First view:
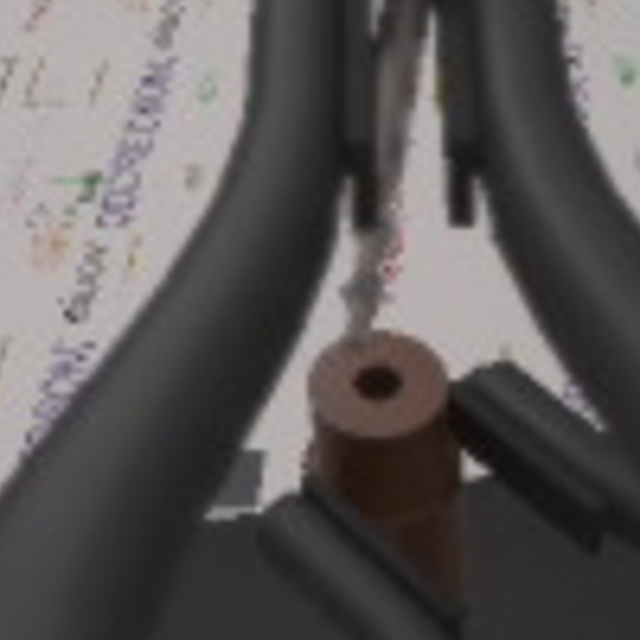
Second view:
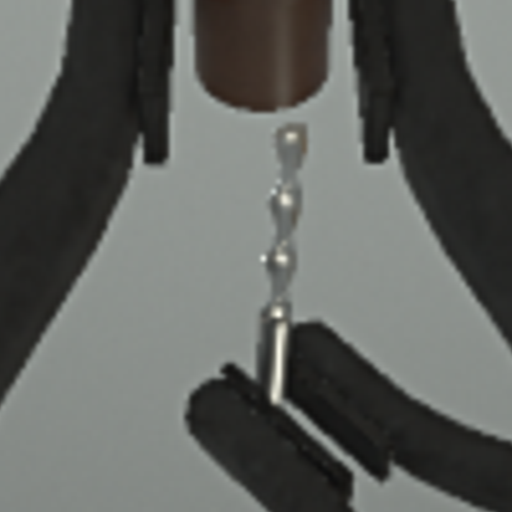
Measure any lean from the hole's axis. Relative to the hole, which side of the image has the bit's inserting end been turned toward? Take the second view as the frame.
Right
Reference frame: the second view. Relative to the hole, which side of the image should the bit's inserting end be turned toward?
Left
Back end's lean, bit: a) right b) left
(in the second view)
b
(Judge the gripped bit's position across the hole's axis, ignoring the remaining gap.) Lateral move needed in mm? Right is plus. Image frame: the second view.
-3 mm
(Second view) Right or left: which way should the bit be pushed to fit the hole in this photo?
It should be pushed to the left.
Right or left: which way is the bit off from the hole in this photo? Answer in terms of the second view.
It's off to the right.
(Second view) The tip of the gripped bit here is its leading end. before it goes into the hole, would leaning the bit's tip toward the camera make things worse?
no
